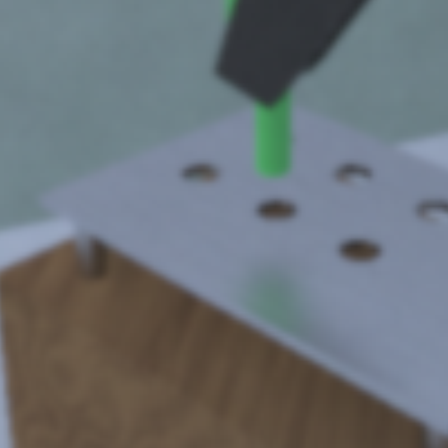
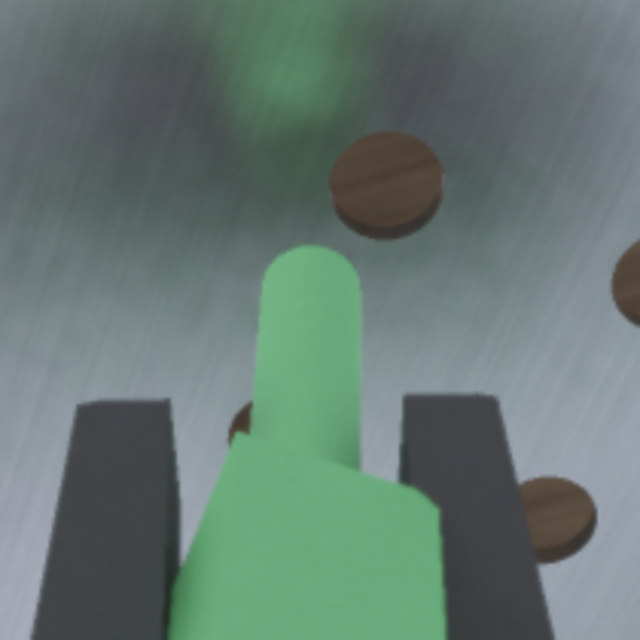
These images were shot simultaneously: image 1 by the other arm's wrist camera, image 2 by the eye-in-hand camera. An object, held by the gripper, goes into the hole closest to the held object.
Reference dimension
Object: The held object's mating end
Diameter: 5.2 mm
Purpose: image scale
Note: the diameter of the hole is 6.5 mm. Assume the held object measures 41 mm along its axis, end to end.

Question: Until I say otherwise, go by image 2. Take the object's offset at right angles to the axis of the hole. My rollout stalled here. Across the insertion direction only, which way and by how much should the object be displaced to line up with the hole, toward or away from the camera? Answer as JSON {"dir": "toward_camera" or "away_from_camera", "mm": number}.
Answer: {"dir": "toward_camera", "mm": 1.0}

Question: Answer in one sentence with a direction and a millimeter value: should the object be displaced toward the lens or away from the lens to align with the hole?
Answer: It should be displaced 1.0 mm toward the lens.

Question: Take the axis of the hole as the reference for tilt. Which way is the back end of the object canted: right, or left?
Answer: It's canted left.

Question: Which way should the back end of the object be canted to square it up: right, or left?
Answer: It should be canted right.

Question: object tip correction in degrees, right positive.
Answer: -2

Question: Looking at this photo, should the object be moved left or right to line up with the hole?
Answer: It should be moved right.

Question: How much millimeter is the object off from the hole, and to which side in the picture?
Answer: 4.5 mm to the left

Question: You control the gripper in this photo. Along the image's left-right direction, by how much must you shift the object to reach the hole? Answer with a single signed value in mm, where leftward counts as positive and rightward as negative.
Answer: -4.5 mm
